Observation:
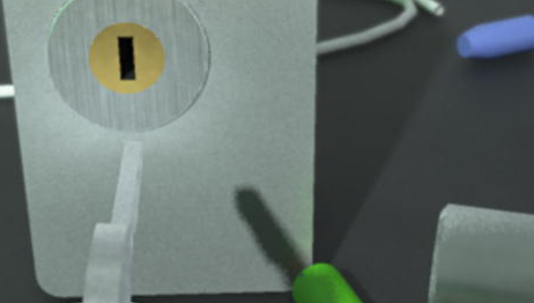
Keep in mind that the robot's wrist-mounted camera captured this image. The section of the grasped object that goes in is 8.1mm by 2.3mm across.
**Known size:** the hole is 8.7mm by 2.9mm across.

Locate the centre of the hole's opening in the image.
(126, 58)

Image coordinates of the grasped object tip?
(134, 157)

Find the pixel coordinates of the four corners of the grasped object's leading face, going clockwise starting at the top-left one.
(126, 149), (142, 150), (142, 165), (126, 164)

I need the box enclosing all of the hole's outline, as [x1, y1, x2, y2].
[117, 35, 135, 80]

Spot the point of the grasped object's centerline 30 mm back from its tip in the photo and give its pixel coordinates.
(118, 267)

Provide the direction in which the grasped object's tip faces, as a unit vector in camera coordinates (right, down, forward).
[0.04, -0.38, 0.92]

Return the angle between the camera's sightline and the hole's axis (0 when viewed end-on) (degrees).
22°

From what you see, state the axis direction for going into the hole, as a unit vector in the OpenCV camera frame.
[0.03, -0.41, 0.91]

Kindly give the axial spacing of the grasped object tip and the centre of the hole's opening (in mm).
38.6 mm

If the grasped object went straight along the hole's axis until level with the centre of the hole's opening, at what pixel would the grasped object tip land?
(144, 61)

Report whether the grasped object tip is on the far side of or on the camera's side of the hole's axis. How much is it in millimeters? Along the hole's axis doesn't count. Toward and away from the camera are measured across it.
Far side, 0.1 mm

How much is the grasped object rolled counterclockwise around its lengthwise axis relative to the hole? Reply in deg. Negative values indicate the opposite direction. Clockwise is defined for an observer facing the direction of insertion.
-4

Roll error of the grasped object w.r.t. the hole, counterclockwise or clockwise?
Clockwise

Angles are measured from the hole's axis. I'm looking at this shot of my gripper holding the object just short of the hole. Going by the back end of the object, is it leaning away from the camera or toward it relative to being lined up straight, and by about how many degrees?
Toward the camera, 2°

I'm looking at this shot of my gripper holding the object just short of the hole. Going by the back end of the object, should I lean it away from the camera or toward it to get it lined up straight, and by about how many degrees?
Away from the camera, 2°

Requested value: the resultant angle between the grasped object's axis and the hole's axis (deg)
2°
